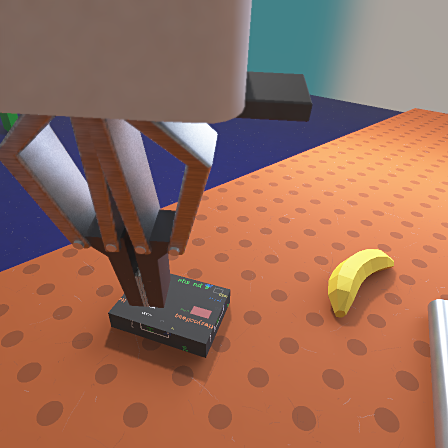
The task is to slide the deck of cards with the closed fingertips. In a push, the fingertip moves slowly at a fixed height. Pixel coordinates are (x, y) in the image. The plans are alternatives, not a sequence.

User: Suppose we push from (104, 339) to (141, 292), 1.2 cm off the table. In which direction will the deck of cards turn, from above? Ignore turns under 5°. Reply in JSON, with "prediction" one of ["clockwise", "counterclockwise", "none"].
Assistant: {"prediction": "clockwise"}

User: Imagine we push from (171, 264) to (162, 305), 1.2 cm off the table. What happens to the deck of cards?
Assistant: It slides, and turns counterclockwise by about 25° (seen from above).

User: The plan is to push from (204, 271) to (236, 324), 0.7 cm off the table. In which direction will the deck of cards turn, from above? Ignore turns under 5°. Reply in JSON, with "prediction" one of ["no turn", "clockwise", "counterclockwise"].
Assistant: {"prediction": "clockwise"}
